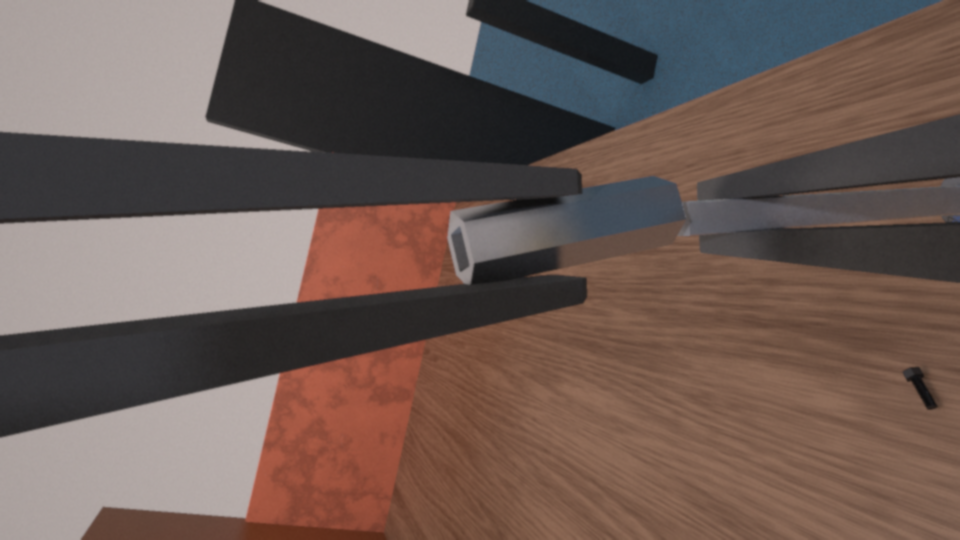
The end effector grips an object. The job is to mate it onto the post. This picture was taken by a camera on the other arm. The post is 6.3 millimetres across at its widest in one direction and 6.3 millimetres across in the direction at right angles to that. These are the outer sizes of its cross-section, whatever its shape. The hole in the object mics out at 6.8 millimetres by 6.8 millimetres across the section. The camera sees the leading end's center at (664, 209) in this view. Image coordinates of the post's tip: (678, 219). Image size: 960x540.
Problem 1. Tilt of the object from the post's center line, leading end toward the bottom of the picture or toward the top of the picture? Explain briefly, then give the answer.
Leading end at (664, 209)
30 mm back along its center line: (515, 238)
If it were straight, that would be at (513, 219)
The difference has a component of 19.8 px toward the bottom of the picture
At about 5.92 px/mm, that's 19.8 / 5.92 = 3.3 mm
Its rear end leans asin(3.3 / 30) = 6° that way, so its leading end points toward the top of the picture
=> up

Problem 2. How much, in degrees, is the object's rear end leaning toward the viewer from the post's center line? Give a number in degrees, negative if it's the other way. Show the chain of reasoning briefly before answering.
If it were straight, the object would be seen about 54° from end-on
It's seen about 54° from end-on
Its rear end leans 54 - 54 = 0°
=> 0

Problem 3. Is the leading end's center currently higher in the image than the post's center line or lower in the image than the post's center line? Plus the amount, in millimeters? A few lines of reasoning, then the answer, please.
Leading end at (664, 209), post at (678, 219)
Gap along the axis ≈ 3.2 mm
Pushed straight on, it lands at (678, 208)
Its miss has a component of 10.4 px toward the top of the picture
Scale that way ≈ 5.37 px/mm
Offset = 10.4 / 5.37 = 1.9 mm
=> higher, 1.9 mm

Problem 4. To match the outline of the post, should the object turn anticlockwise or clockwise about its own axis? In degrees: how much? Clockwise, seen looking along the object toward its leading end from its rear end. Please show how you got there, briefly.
Across its leading end, its midline runs from (655, 177) to (673, 241)
Matched to the post, that would run from (659, 176) to (668, 242)
So it's rolled about 13° anticlockwise
=> clockwise, 13 degrees

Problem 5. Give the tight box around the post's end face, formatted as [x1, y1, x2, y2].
[667, 201, 690, 236]

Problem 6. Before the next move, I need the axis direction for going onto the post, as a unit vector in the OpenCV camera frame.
[0.95, -0.08, 0.31]

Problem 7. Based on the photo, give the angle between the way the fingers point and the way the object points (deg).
10 degrees

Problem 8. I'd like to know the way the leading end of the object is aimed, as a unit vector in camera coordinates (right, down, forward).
[0.93, -0.20, 0.30]
